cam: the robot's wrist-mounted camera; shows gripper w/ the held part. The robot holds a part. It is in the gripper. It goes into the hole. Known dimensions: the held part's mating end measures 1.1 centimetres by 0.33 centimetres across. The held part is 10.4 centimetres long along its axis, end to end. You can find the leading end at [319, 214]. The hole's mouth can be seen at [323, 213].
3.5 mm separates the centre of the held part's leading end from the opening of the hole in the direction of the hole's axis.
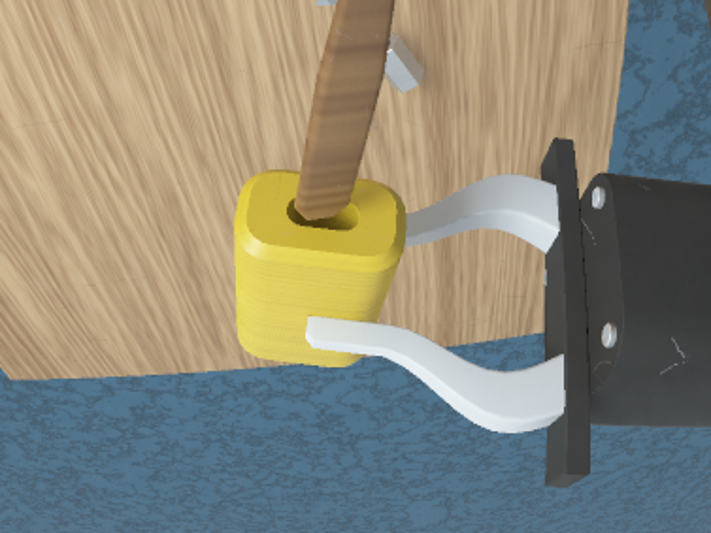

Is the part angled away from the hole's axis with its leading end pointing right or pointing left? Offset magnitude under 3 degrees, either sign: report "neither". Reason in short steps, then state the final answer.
Leading end at [319, 214]
50 mm back along its center line: [361, 23]
If it were straight, that would be at [346, 34]
The difference has a component of 13.8 px right
At about 6.89 px/mm, that's 13.8 / 6.89 = 2.0 mm
Its tail end leans asin(2.0 / 50) = 2° that way, so its leading end points left
Final answer: neither
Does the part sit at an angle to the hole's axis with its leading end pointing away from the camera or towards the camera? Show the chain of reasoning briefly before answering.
If it were straight, the part would be seen about 31° from end-on
It's seen about 35° from end-on
Its tail end leans 35 - 31 = 4° away from the camera, so its leading end points towards the camera
Final answer: towards
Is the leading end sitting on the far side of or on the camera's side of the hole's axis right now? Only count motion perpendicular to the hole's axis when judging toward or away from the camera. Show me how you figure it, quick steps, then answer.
Leading end at [319, 214], hole at [323, 213]
Gap along the axis ≈ 3.5 mm
Pushed straight in, it lands at [318, 223]
Its miss has a component of 10.5 px towards the camera
Scale that way ≈ 4.27 px/mm
Offset = 10.5 / 4.27 = 2.5 mm
Final answer: camera's side
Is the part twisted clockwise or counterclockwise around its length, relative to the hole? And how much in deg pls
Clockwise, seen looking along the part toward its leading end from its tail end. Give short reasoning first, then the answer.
Across its leading end, its midline runs from [303, 216] to [336, 211]
Matched to the hole, that would run from [303, 211] to [336, 216]
So it's rolled about 20° counterclockwise
Final answer: counterclockwise, 20 degrees
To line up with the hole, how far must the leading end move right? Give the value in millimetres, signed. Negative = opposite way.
+0.7
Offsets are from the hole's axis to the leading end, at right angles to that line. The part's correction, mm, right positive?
0.7 mm
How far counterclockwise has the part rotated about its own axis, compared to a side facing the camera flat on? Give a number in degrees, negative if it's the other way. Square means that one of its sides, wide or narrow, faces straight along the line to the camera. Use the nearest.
+25
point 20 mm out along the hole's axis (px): [332, 156]
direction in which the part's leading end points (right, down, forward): [-0.05, 0.64, 0.76]
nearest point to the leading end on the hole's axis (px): [324, 204]
